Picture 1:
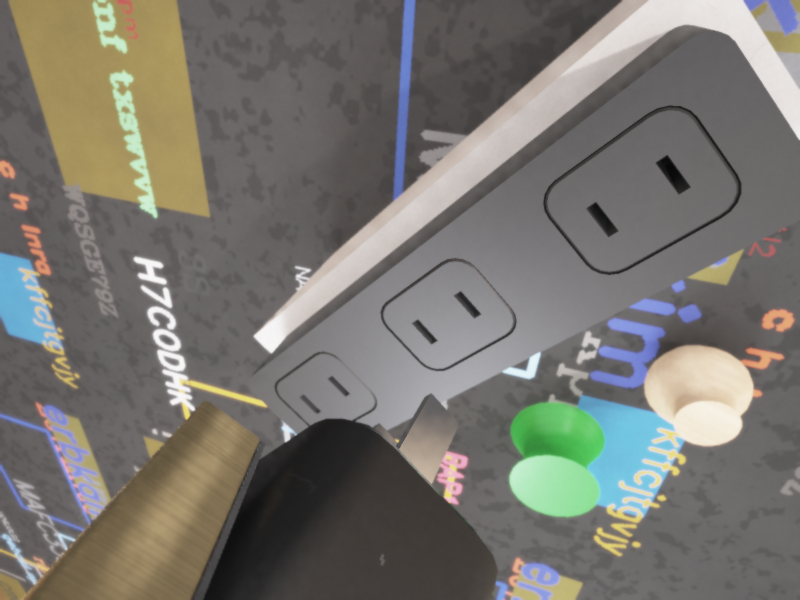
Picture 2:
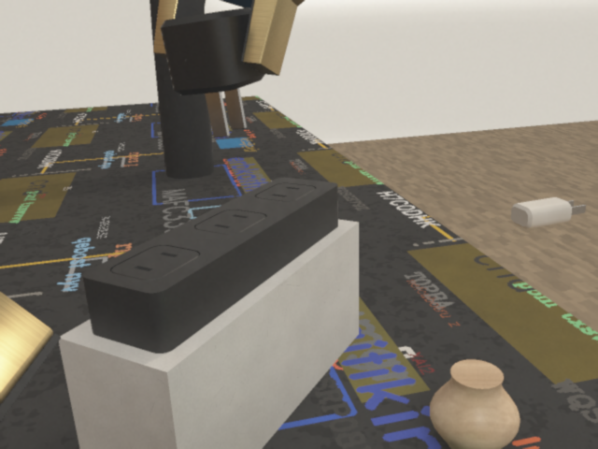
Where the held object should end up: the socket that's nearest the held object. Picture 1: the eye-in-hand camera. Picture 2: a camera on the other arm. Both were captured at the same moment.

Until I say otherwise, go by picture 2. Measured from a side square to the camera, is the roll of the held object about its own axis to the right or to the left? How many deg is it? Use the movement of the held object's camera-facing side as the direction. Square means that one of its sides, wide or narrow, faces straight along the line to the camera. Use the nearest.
34 degrees left
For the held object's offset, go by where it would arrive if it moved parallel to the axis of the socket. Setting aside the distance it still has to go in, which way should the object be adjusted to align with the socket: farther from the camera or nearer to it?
Nearer
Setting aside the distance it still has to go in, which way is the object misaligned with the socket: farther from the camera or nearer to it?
Farther
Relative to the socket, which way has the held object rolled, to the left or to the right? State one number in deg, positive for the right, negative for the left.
3
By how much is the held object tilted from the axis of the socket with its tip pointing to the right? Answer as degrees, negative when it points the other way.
6
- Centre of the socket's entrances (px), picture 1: (445, 318)
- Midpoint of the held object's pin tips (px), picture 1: (415, 423)
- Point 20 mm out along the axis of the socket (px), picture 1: (421, 375)
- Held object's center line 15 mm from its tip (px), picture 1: (373, 497)
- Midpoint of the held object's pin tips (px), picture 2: (230, 133)
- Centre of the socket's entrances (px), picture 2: (231, 221)
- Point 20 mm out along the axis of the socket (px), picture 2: (227, 172)
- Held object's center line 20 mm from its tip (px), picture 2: (220, 80)
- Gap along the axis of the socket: 3.46 cm
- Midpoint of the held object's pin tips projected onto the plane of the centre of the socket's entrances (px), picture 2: (237, 218)
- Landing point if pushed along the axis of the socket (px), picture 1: (459, 310)
